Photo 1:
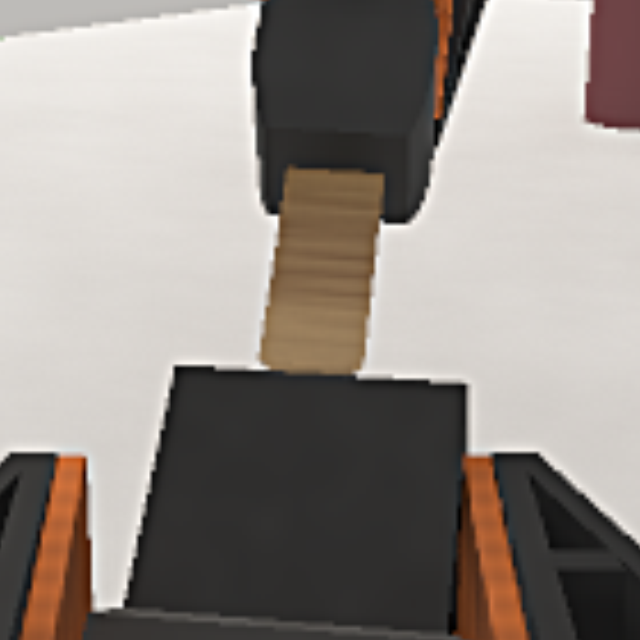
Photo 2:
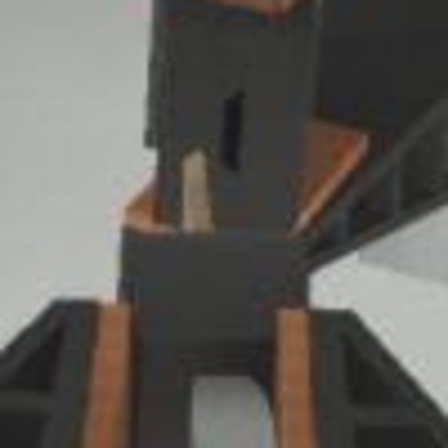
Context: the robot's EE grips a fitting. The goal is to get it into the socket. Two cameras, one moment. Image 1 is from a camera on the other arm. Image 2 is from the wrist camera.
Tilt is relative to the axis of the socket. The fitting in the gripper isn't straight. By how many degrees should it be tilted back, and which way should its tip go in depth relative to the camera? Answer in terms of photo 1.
4°, tip toward the camera
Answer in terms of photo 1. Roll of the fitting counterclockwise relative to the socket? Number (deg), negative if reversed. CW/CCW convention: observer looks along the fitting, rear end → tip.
2
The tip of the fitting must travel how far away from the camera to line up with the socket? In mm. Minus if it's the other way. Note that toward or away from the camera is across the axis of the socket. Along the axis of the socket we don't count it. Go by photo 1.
-3.2
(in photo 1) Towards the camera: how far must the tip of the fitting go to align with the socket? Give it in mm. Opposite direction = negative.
3.2
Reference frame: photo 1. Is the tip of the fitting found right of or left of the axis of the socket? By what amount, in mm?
1.5 mm left
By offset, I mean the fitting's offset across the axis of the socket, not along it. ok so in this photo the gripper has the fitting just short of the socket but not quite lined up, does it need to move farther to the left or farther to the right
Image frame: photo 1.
farther to the right
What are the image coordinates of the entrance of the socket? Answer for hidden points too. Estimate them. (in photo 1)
[325, 430]
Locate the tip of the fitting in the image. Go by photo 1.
[310, 371]
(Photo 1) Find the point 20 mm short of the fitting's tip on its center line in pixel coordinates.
[340, 147]
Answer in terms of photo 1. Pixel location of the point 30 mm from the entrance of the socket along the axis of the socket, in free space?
[372, 106]
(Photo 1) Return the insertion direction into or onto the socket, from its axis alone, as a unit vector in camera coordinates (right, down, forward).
[-0.13, 0.73, -0.67]
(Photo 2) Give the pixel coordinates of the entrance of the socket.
[232, 132]
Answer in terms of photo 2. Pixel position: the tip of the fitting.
[191, 189]
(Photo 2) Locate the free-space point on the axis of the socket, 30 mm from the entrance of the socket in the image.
[229, 312]
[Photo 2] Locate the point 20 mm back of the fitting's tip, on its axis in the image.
[206, 317]
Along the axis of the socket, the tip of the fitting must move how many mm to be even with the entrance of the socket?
7.2 mm
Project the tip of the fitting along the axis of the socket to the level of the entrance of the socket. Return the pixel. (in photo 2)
[193, 152]
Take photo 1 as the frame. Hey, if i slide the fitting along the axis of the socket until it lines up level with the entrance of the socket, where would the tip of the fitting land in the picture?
[297, 456]
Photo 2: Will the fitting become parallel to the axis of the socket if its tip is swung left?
no
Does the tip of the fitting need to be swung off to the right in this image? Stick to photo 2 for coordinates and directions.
Yes.
